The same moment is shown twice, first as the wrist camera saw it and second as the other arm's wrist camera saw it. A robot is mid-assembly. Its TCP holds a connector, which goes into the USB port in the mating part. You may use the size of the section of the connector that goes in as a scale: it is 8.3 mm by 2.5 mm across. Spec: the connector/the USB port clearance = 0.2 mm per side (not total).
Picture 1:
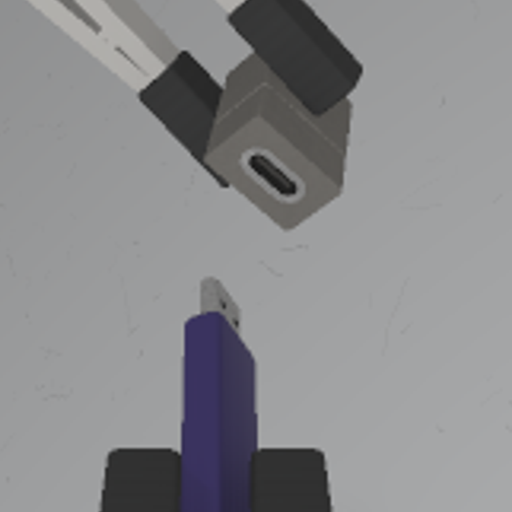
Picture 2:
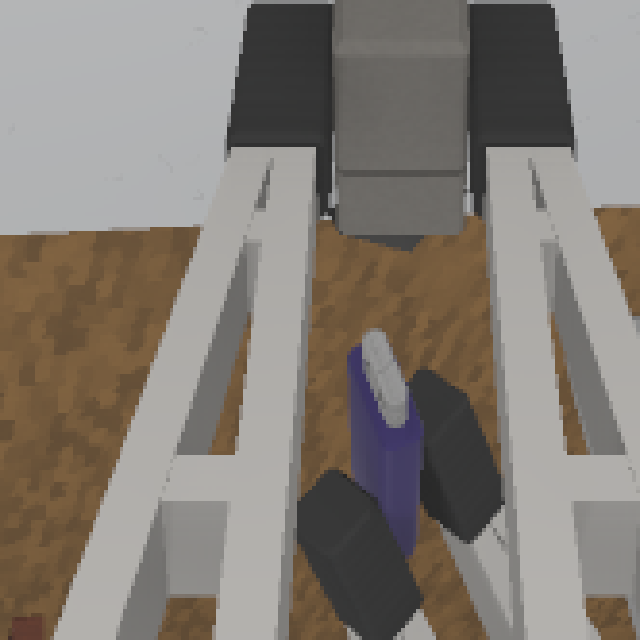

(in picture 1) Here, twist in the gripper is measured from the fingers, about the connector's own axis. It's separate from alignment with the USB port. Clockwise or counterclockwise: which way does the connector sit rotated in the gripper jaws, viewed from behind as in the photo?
Counterclockwise
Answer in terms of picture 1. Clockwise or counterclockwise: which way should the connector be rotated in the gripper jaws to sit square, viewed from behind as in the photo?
Clockwise
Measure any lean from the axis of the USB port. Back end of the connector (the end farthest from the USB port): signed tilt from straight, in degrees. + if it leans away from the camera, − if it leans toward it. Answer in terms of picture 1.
7°
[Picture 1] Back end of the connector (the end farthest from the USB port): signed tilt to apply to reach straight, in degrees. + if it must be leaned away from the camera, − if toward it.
-7°
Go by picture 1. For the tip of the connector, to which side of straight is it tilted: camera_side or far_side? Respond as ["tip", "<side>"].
["tip", "camera_side"]
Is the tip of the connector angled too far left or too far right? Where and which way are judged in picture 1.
Too far left
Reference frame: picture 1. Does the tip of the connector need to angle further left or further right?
Further right
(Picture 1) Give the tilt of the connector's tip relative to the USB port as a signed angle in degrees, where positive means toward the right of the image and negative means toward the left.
-9°
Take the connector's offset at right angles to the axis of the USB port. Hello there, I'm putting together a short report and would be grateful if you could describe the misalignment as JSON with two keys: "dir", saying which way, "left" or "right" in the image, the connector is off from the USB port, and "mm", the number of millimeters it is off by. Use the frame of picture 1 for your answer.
{"dir": "left", "mm": 4}
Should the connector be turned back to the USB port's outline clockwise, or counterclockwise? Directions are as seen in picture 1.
counterclockwise
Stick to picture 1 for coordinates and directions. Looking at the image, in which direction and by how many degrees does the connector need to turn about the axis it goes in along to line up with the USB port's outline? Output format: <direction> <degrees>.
counterclockwise 22
